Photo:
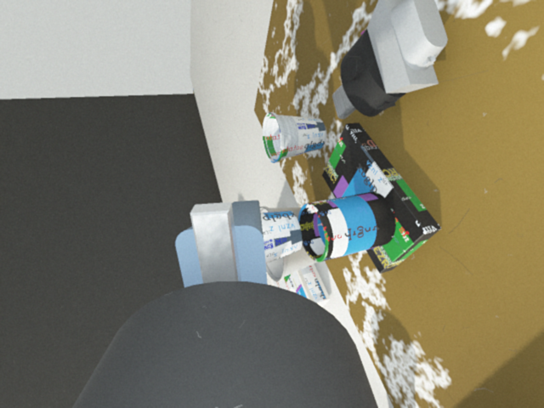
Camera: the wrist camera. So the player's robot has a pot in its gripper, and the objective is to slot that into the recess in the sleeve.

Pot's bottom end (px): [293, 230]
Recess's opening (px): [311, 232]
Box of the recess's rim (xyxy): [299, 207, 325, 258]
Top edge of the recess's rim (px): [305, 207]
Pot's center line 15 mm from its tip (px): [269, 236]
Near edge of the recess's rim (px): [323, 230]
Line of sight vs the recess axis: 63°
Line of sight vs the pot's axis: 71°
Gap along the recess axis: 1 mm
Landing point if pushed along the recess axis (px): [295, 230]
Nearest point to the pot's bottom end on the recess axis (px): [309, 233]
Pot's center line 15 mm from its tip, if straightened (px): [269, 235]
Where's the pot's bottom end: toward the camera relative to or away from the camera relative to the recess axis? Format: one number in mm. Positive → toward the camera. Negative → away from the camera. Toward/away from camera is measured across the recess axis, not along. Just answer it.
-19
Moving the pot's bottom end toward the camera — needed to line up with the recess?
Yes
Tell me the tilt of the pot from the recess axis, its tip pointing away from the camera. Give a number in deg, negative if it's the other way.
-5
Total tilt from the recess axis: 5°
